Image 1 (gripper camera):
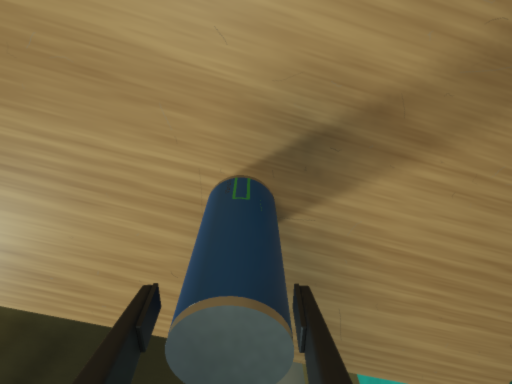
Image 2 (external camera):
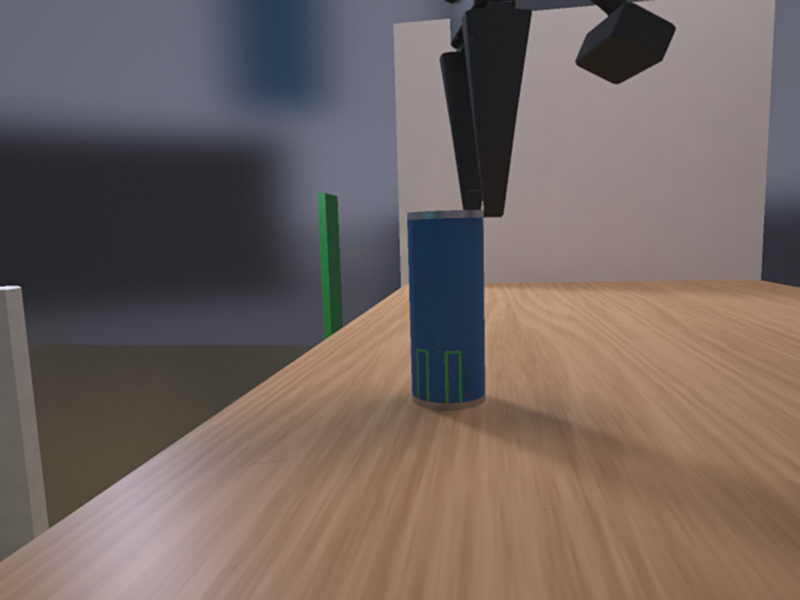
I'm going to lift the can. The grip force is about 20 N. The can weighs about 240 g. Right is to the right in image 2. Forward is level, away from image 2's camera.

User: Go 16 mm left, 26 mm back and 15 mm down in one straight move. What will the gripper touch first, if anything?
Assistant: The can
